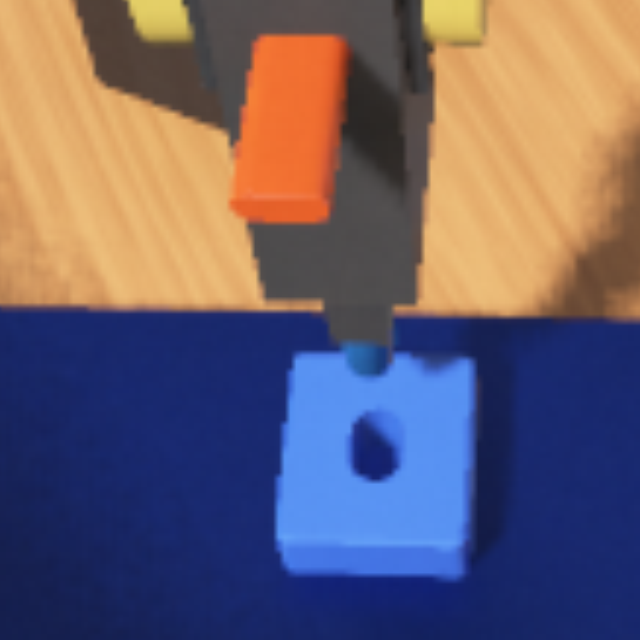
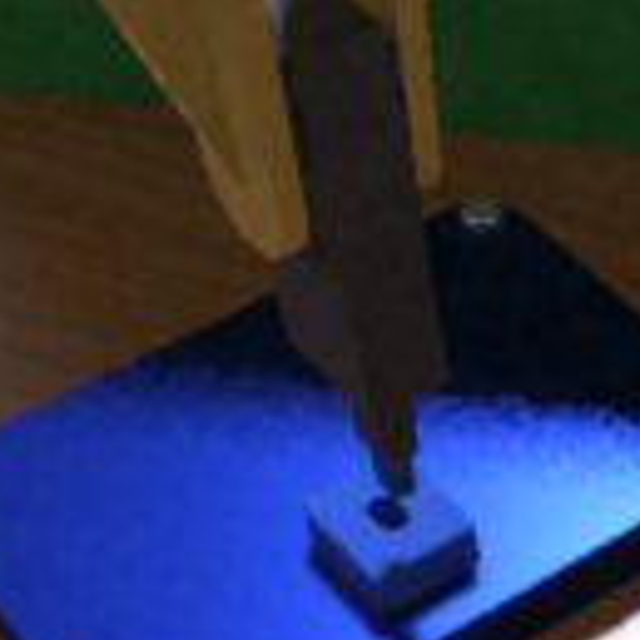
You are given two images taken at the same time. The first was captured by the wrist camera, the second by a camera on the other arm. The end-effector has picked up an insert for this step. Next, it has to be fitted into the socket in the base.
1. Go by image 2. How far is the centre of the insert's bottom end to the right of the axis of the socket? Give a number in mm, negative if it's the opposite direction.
1.7
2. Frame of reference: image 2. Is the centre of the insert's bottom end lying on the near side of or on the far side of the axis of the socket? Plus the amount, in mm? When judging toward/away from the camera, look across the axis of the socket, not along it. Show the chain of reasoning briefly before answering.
Image 2: leading end at (396, 483), socket at (387, 513)
Image 1: leading end at (371, 347), socket at (377, 444)
Let g be the gap along the axis, d the offset away from image 2's camera, and s the offset to the right in image 2
s ≈ 1.7 mm
In image 2 it looks 3.0 mm out along the axis: 0.71 g + 0.7 d = 3.0
In image 1 it looks 7.0 mm out along the axis: 0.48 g - 0.7 d + 0.53 s = 7.0
Solving: g = 7.6 mm, d = -3.5 mm
Answer: 3.5 mm to the near side
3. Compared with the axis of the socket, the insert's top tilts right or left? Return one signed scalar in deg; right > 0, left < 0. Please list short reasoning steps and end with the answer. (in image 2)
Leading end at (396, 483)
50 mm back along its center line: (309, 98)
If it were straight, that would be at (314, 95)
The difference has a component of 5.1 px left
At about 10.94 px/mm, that's 5.1 / 10.94 = 0.5 mm
Its top leans asin(0.5 / 50) = 1° that way, so its leading end points right
Answer: -1
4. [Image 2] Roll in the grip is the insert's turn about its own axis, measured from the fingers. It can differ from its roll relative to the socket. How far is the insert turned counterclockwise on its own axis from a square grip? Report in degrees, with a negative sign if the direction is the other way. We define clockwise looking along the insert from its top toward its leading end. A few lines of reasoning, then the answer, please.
Across its leading end, its midline runs from (383, 490) to (409, 476)
Square in the fingers, that would run from (383, 490) to (409, 476)
So it's rolled about 0°
Answer: 0
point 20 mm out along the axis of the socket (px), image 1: (353, 300)
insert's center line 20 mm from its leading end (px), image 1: (349, 183)
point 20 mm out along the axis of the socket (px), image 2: (359, 382)
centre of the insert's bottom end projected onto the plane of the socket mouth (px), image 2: (406, 531)
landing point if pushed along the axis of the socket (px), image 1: (379, 400)
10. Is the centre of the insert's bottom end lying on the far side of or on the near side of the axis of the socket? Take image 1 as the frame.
far side
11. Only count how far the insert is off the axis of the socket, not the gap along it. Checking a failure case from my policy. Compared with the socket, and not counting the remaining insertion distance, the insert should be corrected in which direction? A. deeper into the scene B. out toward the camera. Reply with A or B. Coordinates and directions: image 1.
B
